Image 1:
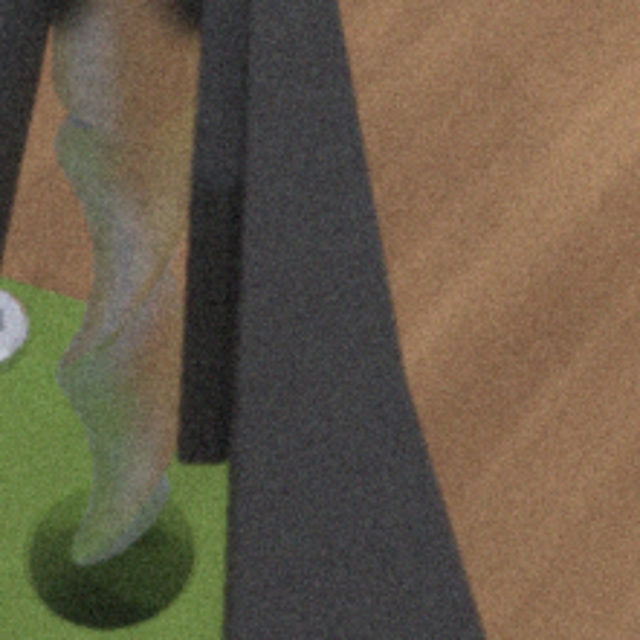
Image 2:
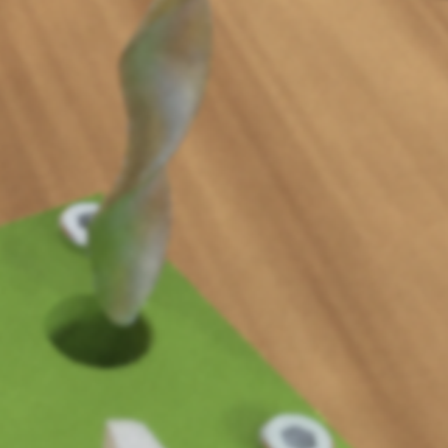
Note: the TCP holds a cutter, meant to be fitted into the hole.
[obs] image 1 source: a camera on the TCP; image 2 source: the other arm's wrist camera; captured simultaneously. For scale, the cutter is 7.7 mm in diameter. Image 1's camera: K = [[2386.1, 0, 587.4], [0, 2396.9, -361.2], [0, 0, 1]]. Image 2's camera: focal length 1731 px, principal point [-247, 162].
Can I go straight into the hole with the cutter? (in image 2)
Yes. It's lined up and straight, so slide it straight in.
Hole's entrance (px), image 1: [112, 550]
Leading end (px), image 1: [120, 519]
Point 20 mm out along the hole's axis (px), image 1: [115, 349]
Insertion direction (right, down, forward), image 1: [-0.13, 0.80, 0.59]
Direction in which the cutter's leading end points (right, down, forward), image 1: [-0.13, 0.80, 0.59]
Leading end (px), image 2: [114, 296]
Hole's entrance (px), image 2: [97, 327]
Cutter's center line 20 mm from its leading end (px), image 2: [150, 131]
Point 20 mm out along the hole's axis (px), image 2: [132, 168]
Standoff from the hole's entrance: 4.4 mm
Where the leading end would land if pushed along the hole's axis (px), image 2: [106, 328]
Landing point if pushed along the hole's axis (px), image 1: [119, 560]
